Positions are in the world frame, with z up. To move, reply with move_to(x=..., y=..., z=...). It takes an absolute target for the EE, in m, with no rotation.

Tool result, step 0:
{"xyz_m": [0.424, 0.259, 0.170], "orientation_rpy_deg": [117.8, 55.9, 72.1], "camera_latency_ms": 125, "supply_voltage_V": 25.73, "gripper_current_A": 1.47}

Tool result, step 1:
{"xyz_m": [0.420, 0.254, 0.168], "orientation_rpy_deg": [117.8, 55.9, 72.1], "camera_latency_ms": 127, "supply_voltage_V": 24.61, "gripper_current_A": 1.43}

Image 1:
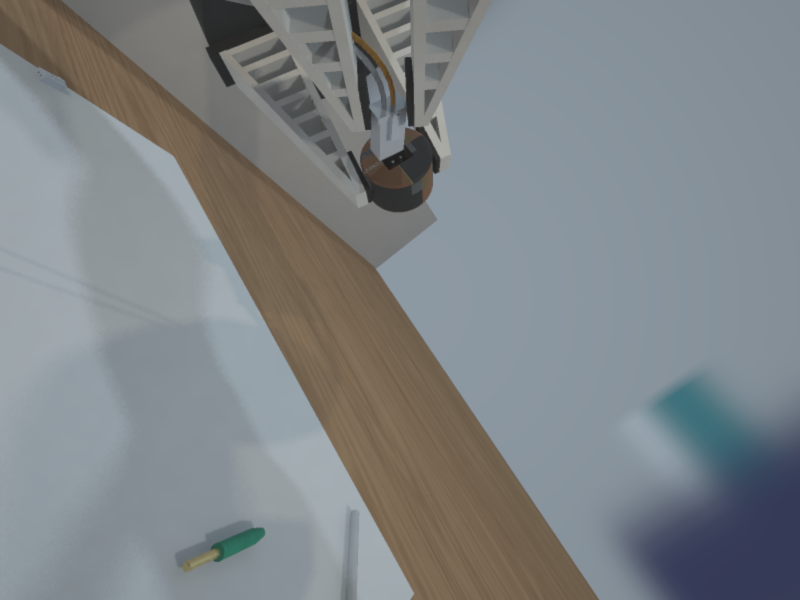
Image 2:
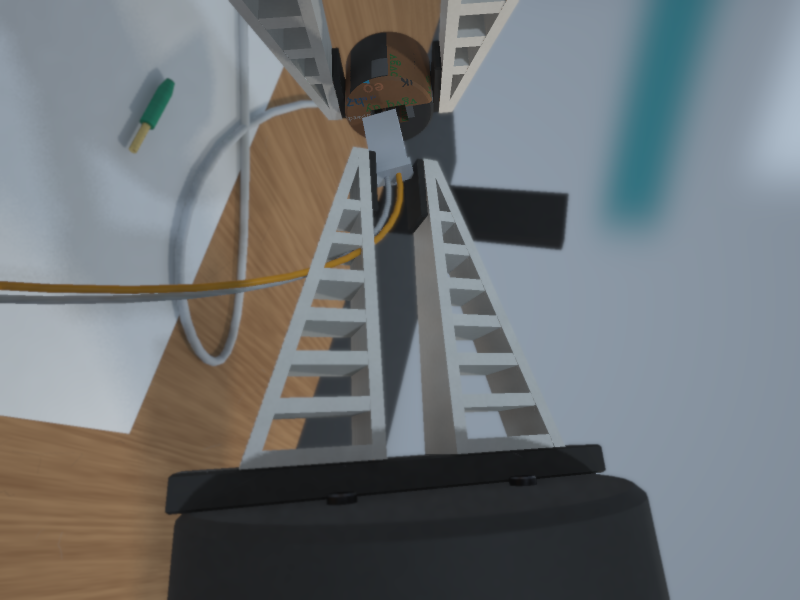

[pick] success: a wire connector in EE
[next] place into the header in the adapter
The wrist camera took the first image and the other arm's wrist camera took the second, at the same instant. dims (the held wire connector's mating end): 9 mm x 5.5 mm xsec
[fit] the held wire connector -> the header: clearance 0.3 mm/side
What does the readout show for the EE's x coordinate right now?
0.420 m
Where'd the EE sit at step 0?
[0.424, 0.259, 0.170]
